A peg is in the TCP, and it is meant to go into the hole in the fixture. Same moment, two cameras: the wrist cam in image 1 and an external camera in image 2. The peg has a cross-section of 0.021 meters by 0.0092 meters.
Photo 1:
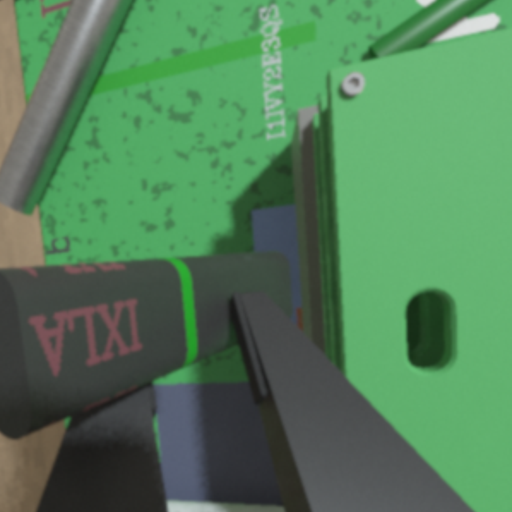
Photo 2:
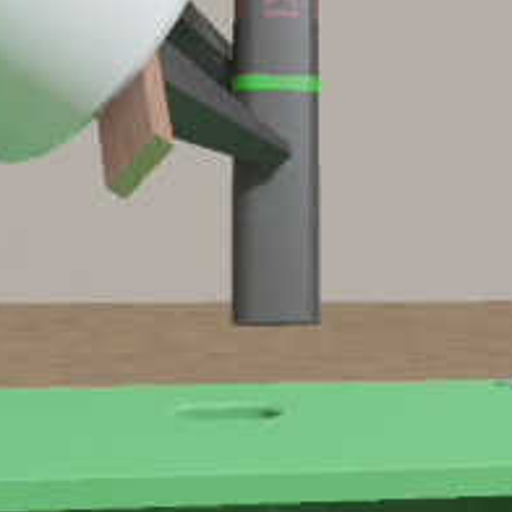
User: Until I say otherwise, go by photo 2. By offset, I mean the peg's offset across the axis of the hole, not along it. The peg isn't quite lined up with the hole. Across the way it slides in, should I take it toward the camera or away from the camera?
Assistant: toward
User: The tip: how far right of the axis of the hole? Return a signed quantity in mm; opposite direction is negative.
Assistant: 9.6
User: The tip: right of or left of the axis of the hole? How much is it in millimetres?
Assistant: Right, 9.6 mm
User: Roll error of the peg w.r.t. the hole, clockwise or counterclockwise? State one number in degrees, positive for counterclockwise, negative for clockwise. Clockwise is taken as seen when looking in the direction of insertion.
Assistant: 0
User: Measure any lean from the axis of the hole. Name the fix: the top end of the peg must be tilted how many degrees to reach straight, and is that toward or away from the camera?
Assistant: 20 degrees toward the camera
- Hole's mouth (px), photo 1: (429, 332)
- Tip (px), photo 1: (274, 289)
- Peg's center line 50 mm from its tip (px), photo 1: (185, 310)
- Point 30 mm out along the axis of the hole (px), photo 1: (476, 352)
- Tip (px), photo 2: (275, 323)
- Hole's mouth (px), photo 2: (226, 410)
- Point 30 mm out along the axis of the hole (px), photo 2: (235, 271)
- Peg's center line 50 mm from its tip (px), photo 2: (275, 112)
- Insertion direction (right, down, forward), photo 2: [-0.06, 1.00, 0.00]
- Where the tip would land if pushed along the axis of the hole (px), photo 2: (273, 362)
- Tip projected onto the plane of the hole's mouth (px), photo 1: (273, 287)
